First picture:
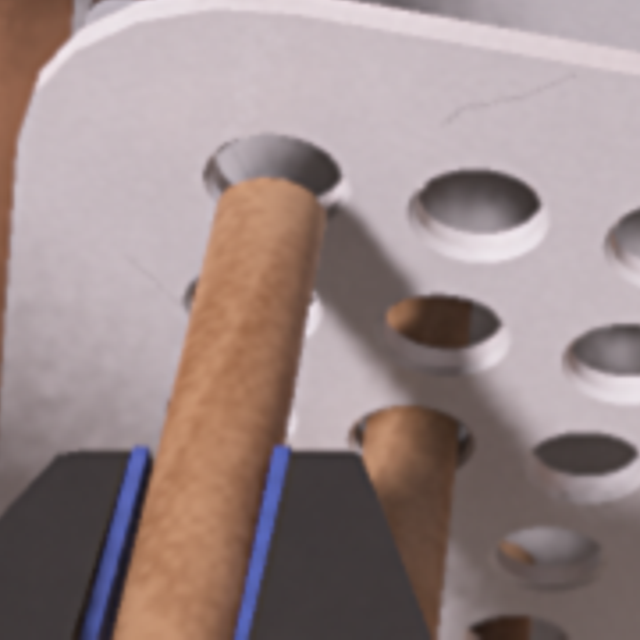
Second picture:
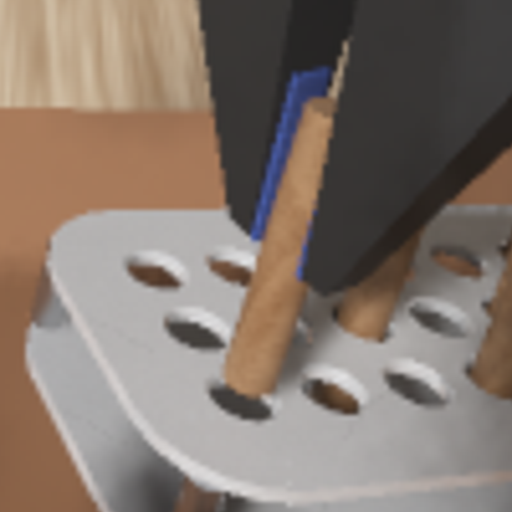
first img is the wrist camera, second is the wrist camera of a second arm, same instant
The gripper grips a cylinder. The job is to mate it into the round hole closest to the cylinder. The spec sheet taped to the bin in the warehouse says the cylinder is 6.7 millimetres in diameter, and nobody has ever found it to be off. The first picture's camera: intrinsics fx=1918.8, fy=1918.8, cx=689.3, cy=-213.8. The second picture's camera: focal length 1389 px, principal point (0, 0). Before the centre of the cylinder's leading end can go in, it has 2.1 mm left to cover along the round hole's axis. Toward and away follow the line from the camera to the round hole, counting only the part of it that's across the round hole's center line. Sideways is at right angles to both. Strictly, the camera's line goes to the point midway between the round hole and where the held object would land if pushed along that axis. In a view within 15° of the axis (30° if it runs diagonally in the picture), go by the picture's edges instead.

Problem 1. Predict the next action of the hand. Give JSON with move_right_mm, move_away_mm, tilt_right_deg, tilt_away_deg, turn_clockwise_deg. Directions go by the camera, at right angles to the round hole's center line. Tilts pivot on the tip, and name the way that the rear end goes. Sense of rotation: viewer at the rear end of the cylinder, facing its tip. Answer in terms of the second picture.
{"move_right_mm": 0.0, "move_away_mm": 0.0, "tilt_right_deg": 0, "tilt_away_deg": 0, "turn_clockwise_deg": 0}
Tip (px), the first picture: (272, 209)
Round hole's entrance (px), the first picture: (276, 183)
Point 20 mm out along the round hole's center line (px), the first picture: (216, 469)
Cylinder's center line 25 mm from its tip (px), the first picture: (192, 591)
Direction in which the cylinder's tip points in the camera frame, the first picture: [-0.01, -0.61, 0.79]
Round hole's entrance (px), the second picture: (243, 395)
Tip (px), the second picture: (248, 381)
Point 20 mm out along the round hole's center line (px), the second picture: (289, 257)
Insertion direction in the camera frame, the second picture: [-0.20, 0.90, 0.38]
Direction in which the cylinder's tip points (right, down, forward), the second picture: [-0.19, 0.90, 0.38]
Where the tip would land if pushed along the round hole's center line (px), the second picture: (243, 395)
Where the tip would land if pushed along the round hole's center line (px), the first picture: (277, 183)
